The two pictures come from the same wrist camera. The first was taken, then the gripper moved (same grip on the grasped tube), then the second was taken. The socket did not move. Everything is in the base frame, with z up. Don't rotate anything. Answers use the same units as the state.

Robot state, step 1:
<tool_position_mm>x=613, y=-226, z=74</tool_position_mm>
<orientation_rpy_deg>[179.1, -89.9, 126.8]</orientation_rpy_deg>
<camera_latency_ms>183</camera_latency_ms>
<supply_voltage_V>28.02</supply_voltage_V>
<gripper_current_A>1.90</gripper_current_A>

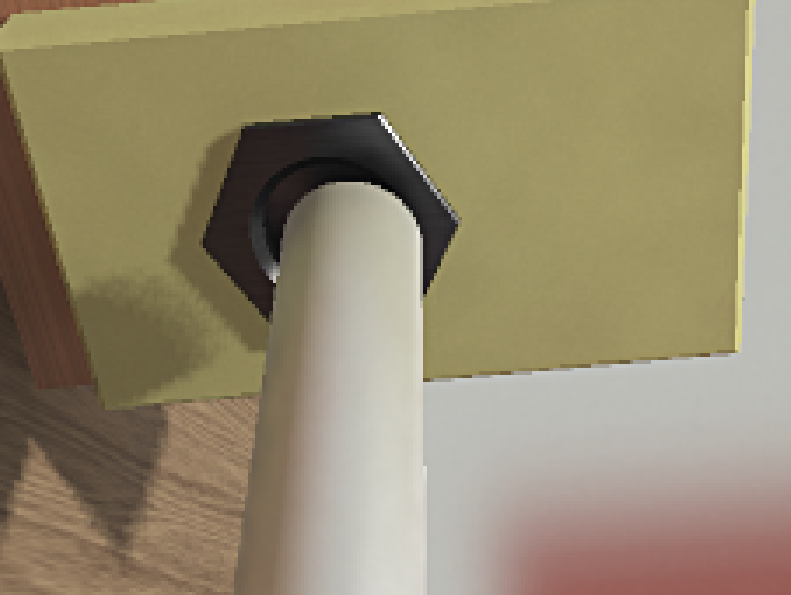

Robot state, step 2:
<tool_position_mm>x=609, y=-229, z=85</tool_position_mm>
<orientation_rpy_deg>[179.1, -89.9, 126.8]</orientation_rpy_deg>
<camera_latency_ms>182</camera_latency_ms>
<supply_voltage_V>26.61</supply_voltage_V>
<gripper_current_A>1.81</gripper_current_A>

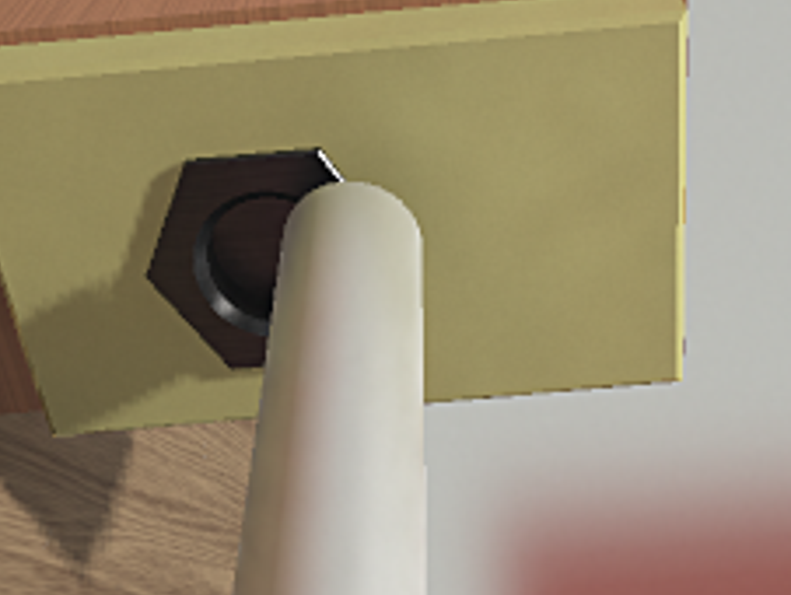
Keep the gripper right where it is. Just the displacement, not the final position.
x=0, y=0, z=0

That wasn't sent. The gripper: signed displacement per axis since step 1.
x=-4, y=-3, z=11

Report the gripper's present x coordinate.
609 mm
